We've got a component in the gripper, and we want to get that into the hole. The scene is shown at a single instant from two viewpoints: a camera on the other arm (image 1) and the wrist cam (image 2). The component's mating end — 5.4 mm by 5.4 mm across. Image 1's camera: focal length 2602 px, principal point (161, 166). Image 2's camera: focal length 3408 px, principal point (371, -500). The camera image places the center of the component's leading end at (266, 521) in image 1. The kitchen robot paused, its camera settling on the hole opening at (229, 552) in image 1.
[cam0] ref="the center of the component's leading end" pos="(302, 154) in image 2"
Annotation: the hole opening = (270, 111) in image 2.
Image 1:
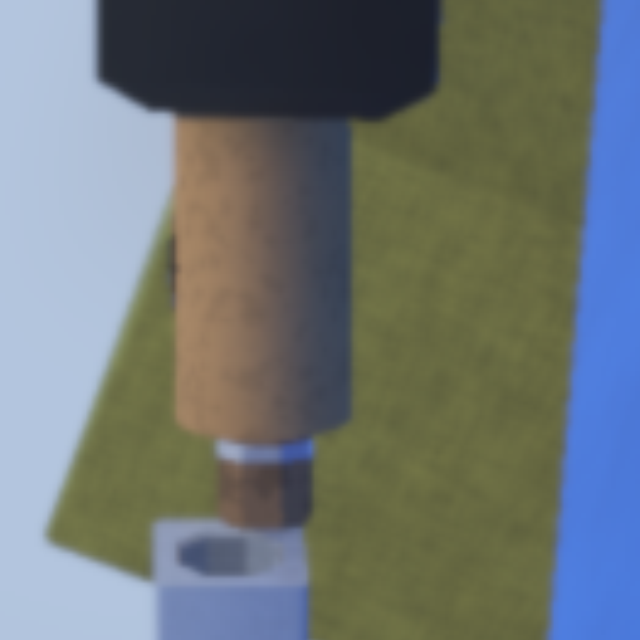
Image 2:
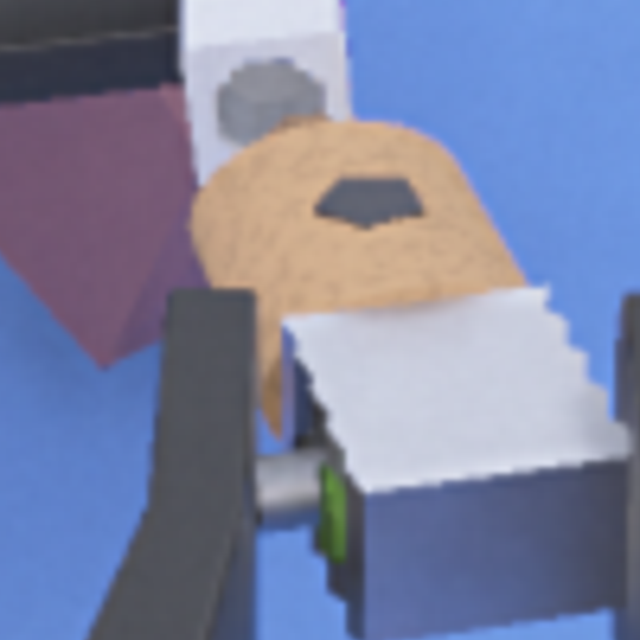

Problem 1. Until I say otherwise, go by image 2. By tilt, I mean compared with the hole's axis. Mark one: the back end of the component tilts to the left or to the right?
right
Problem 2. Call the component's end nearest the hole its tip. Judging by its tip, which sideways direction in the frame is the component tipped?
Left
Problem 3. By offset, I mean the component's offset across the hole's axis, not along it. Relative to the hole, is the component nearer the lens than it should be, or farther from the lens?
Farther
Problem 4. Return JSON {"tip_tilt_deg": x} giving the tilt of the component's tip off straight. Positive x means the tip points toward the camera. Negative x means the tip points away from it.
{"tip_tilt_deg": -2}
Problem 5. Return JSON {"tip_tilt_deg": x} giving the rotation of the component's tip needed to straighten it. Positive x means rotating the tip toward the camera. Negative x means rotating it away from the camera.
{"tip_tilt_deg": 2}
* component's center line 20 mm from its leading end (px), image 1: (262, 176)
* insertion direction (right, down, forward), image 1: [0.00, 0.96, 0.29]
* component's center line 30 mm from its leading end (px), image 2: (447, 450)
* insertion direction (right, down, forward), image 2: [-0.04, -0.32, 0.95]
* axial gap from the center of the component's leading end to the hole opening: 1.3 mm
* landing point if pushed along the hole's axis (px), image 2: (302, 143)
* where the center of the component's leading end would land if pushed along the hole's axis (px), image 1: (265, 541)
